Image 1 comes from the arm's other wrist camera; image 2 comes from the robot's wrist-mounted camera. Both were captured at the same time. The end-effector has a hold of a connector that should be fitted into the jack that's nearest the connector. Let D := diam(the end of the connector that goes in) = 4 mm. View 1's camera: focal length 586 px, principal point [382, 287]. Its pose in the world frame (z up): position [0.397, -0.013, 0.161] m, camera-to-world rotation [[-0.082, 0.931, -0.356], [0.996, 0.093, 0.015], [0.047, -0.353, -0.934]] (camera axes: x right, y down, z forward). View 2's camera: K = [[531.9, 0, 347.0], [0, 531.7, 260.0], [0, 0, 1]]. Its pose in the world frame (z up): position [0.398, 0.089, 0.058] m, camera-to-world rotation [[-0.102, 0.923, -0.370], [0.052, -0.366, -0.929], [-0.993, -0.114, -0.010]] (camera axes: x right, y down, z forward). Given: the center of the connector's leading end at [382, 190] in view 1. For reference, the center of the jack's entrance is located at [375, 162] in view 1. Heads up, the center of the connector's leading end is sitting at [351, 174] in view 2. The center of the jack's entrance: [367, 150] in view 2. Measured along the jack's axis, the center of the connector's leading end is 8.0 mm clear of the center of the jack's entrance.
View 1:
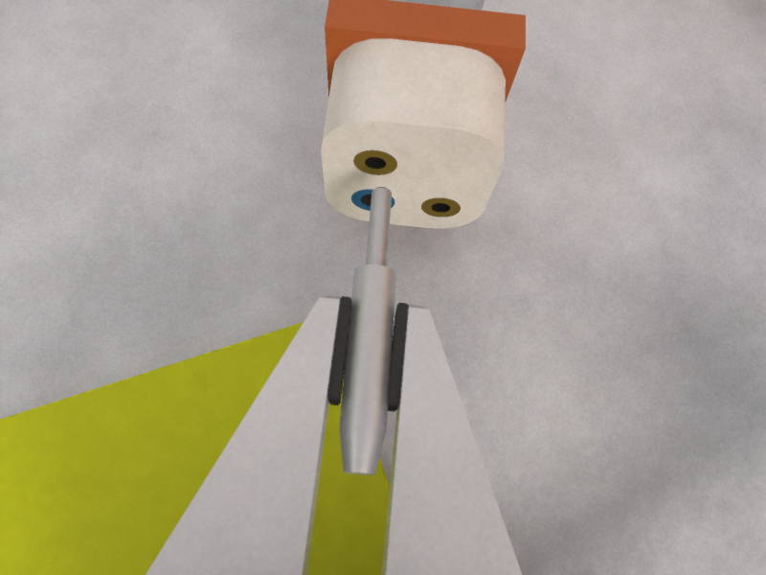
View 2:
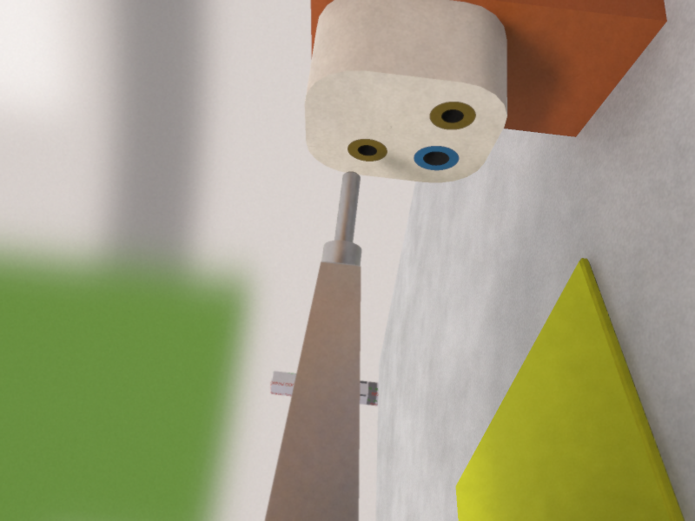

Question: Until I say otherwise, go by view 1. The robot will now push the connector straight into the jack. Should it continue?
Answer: Not yet. Move the connector 0.002 m to the left and 0.003 m further from the camera. Then push it straight in.
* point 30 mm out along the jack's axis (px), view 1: [360, 296]
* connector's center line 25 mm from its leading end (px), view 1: [372, 308]
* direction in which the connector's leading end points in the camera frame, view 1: [0.07, -0.93, 0.36]
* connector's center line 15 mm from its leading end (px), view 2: [344, 235]
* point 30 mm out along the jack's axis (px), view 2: [354, 271]
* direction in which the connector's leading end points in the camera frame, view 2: [0.11, -0.92, 0.38]
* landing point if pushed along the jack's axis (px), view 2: [355, 144]
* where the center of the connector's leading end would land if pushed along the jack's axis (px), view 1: [385, 156]
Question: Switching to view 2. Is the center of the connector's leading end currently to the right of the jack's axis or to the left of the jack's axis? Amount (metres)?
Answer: 0.003 m left
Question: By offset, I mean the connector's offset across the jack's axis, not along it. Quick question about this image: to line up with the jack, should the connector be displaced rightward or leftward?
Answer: It should be displaced rightward.
